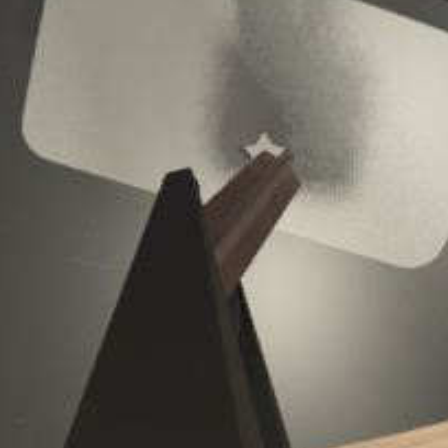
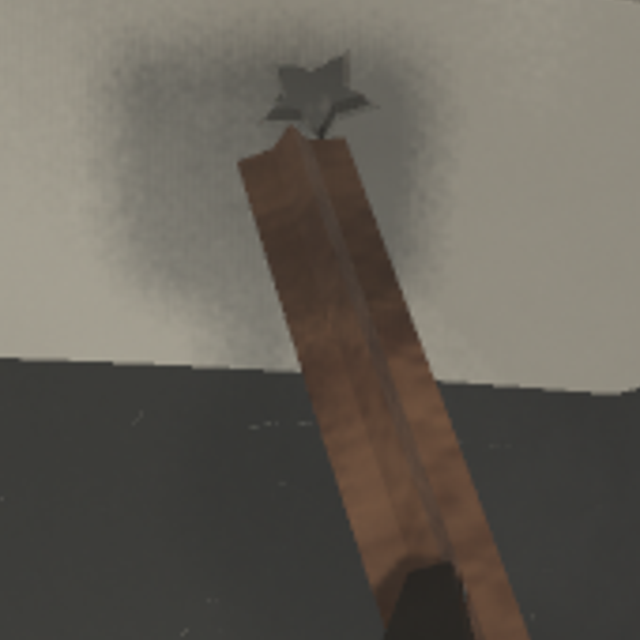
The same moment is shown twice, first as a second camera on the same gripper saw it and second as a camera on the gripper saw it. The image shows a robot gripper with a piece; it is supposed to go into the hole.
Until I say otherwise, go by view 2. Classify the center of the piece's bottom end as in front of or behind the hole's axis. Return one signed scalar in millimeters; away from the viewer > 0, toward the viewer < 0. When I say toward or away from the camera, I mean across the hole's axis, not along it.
1.0
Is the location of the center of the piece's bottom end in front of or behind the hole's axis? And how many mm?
1.0 mm behind
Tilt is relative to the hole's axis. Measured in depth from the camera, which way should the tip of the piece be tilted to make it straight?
Away from the camera
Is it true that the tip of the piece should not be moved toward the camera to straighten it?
Yes
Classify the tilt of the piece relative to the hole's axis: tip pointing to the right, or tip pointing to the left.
left
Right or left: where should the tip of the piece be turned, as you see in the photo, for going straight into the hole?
right
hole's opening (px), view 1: (264, 156)
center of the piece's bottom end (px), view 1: (277, 172)
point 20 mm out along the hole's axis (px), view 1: (260, 187)
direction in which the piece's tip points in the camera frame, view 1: [0.26, -0.20, 0.94]
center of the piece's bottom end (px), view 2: (291, 158)
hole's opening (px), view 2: (315, 99)
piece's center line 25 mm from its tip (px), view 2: (340, 305)
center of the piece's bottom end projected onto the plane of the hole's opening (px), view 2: (284, 110)
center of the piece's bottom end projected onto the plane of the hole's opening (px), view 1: (278, 154)
